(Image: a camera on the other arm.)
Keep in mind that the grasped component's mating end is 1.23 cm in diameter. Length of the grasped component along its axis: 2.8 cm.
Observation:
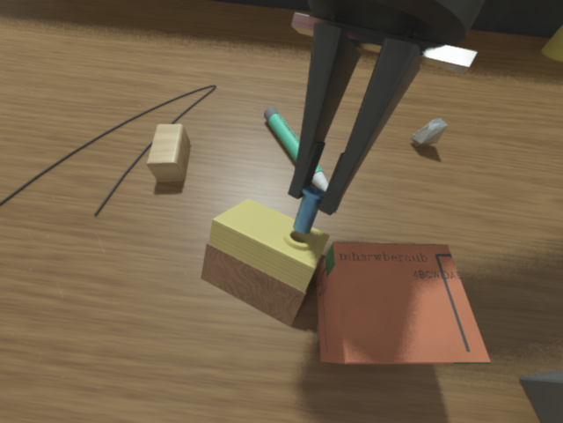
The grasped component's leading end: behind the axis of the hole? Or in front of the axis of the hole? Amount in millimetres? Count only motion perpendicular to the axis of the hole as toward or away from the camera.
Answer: 0.9 mm behind

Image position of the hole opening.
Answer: (298, 237)

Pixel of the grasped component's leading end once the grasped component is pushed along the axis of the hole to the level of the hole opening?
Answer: (298, 236)

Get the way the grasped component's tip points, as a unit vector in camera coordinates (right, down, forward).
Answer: [-0.27, 0.86, 0.43]

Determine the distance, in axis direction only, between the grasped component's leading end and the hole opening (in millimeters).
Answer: 6.5

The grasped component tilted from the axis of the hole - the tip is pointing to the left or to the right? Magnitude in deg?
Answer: 1° right

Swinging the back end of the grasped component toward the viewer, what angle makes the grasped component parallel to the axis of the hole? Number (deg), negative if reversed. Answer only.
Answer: 1

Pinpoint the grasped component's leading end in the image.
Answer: (301, 228)
